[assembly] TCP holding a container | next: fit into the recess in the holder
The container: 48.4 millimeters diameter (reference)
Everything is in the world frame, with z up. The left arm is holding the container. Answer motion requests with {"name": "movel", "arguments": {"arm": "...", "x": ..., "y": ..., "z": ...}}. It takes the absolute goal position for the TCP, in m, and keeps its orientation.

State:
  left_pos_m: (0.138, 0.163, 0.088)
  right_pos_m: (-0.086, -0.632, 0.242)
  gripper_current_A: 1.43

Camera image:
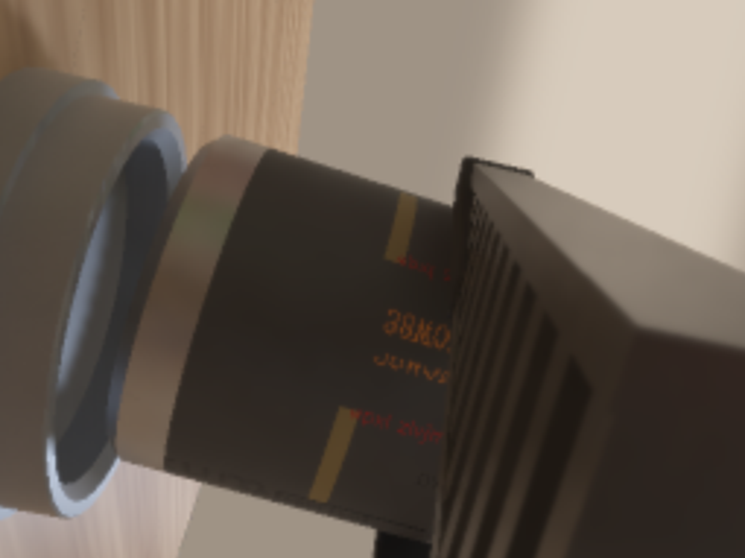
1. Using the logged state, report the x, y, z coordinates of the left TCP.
(0.138, 0.163, 0.088)
